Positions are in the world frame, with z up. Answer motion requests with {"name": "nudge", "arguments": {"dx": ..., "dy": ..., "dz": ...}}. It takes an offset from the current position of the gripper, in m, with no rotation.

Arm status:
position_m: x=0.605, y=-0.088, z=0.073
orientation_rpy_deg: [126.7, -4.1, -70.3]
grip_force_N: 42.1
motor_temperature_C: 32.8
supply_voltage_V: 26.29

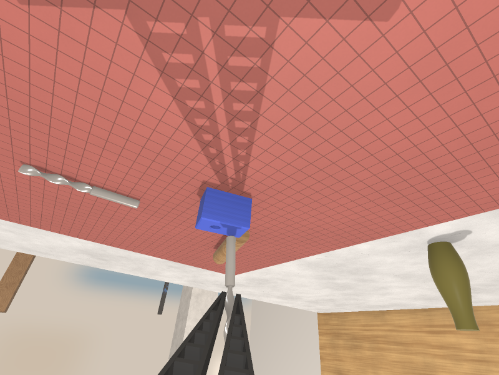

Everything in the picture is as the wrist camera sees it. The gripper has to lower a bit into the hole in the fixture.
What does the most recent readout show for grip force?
42.1 N
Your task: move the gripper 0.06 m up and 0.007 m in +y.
{"name": "nudge", "arguments": {"dx": 0.000, "dy": 0.007, "dz": 0.060}}
